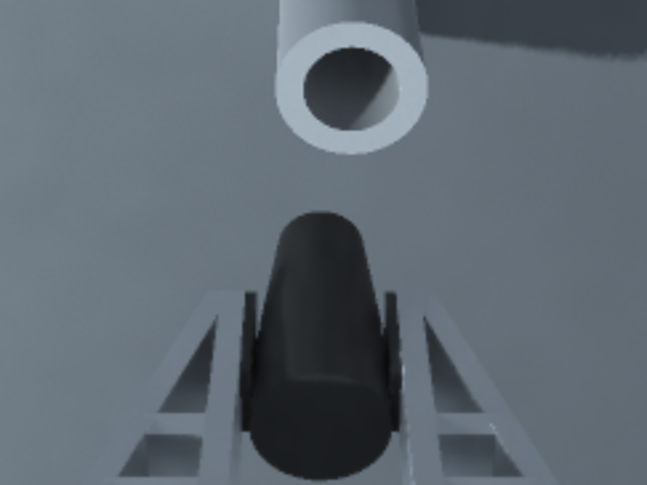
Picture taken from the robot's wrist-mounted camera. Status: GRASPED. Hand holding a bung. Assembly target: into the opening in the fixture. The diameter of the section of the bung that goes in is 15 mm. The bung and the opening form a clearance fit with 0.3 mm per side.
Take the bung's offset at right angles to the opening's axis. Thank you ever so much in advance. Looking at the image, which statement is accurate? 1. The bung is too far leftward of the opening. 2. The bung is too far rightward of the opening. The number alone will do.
1
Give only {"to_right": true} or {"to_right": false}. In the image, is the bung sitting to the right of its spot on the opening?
{"to_right": false}
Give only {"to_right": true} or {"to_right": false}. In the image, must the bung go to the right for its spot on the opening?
{"to_right": true}
